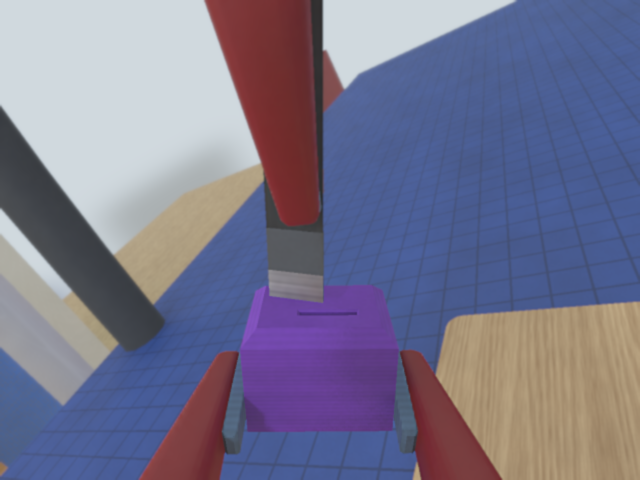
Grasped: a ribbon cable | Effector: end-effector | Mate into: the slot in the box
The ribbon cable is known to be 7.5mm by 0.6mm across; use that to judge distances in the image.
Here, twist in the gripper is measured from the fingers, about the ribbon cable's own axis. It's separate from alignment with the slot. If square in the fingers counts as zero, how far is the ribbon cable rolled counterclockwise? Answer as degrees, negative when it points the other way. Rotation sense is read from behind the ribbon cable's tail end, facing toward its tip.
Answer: -11
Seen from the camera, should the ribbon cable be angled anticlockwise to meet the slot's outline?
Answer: Yes
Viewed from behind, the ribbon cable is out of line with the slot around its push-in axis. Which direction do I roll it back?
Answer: Counterclockwise
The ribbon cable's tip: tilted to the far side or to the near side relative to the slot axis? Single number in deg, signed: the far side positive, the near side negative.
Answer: 0
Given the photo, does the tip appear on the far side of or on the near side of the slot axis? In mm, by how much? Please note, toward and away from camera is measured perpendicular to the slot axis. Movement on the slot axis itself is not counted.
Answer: 0.2 mm to the near side
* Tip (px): [296, 298]
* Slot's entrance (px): [328, 312]
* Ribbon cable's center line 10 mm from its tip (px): [294, 229]
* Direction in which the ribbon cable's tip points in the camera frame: [0.00, 0.92, 0.39]
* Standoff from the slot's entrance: 2.4 mm
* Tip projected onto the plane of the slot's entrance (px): [296, 313]
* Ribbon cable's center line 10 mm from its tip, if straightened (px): [294, 229]
